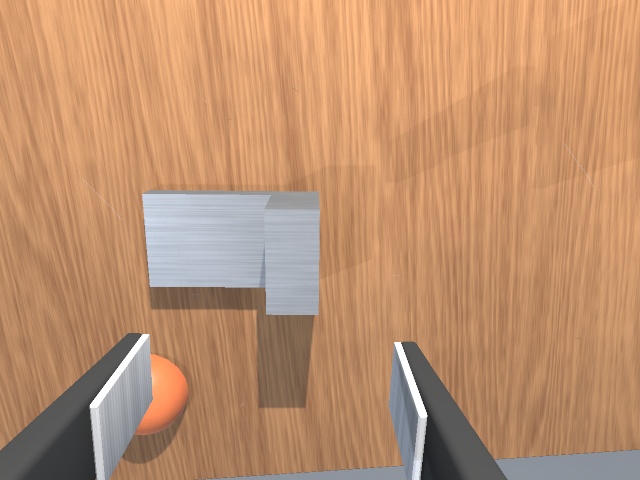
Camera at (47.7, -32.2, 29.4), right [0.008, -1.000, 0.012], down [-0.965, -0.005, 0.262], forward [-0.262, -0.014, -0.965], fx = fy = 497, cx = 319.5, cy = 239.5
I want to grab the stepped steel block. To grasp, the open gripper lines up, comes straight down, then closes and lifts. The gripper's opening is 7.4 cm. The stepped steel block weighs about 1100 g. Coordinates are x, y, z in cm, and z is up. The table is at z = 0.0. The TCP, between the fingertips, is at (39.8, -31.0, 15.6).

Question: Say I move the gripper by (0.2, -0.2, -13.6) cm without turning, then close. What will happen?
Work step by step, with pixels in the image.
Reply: Open fingertips: (230, 243) and (359, 248)
Their height above the table: 2.0 cm
Way in: clear.
The fingers overlap it by 3.3 cm from their tips.
Width at the pads: 2.7 cm
Once gripped, the pads press on it head-on.
Weight: about 1100 g
Center of mass: (259, 244), 2.0 cm horizontally from the middle of where it's gripped
The pads can hold that.
Answer: It's held firmly, and lifts cleanly.
